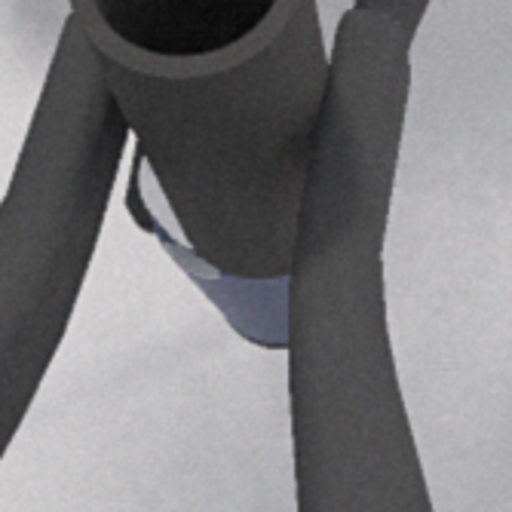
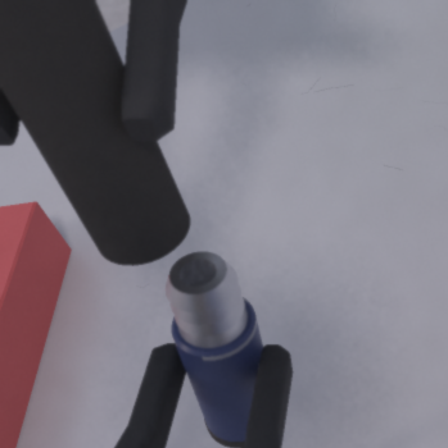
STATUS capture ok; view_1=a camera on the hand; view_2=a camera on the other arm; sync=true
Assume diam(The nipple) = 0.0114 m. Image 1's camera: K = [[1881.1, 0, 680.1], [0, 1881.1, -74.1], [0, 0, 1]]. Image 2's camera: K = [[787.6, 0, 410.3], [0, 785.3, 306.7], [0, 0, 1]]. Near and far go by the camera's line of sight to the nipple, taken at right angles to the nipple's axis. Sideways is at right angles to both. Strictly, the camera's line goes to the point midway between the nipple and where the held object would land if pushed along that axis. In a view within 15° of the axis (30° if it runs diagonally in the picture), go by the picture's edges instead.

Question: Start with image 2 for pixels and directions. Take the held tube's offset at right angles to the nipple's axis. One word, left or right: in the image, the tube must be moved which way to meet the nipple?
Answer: right
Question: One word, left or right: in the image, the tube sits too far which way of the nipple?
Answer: left
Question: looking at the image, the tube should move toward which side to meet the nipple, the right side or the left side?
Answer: the right side
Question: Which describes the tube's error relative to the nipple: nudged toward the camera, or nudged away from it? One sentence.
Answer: It's nudged away from the camera.
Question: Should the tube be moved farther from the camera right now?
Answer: No
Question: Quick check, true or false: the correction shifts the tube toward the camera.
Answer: True
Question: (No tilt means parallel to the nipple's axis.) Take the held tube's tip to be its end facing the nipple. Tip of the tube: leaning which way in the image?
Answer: Right
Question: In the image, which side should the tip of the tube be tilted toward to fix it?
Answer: Left
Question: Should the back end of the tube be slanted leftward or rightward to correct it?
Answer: It should be slanted rightward.
